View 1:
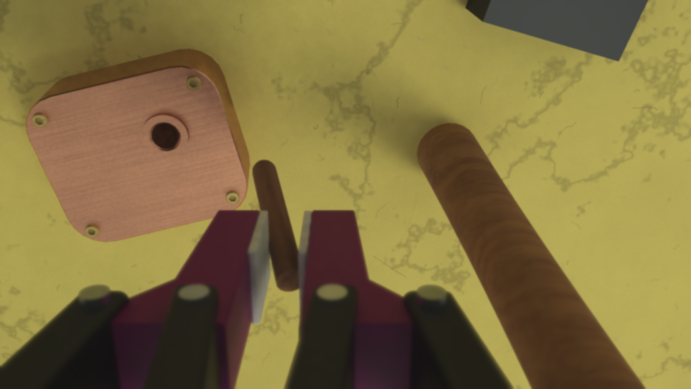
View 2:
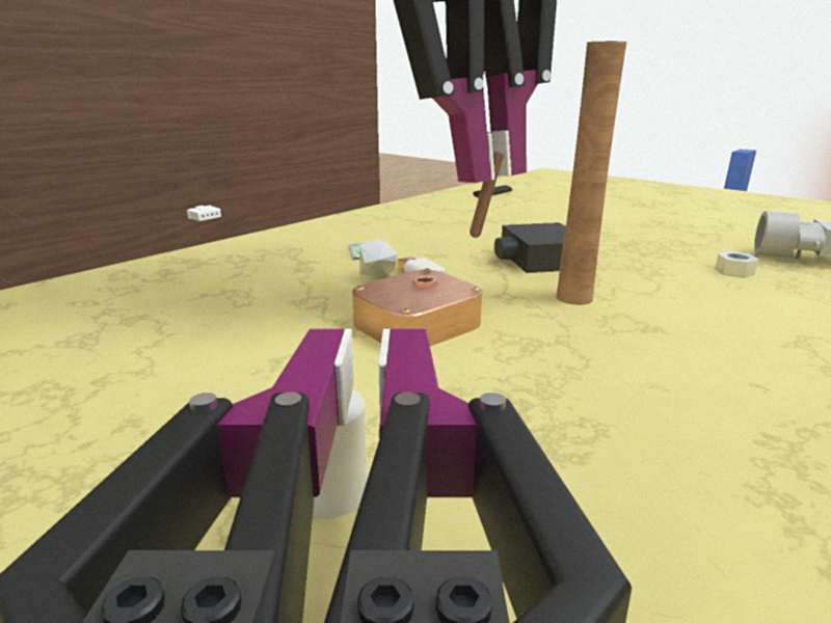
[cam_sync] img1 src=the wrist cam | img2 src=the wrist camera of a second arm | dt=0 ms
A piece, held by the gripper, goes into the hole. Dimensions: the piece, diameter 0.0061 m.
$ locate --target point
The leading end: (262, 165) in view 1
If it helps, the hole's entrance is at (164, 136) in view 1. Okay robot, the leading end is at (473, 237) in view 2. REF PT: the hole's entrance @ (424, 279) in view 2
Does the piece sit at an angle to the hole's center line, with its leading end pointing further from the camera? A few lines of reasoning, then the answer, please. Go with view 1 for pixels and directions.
Leading end at (262, 165)
30 mm back along its center line: (281, 242)
If it were straight, that would be at (260, 224)
The difference has a component of 15.5 px further from the camera
At about 4.08 px/mm, that's 15.5 / 4.08 = 3.8 mm
Its tail end leans asin(3.8 / 30) = 7° that way, so its leading end points nearer to the camera
So: No
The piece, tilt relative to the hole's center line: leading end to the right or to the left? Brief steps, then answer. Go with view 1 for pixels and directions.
Leading end at (262, 165)
30 mm back along its center line: (281, 242)
If it were straight, that would be at (260, 224)
The difference has a component of 26.1 px to the right
At about 4.67 px/mm, that's 26.1 / 4.67 = 5.6 mm
Its tail end leans asin(5.6 / 30) = 11° that way, so its leading end points to the left
So: Left
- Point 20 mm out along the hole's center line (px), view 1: (152, 167)
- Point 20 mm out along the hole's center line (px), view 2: (425, 239)
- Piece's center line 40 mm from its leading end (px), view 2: (496, 157)
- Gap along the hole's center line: 18.1 mm
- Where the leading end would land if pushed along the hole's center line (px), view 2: (472, 272)
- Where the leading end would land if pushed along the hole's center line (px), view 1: (263, 137)
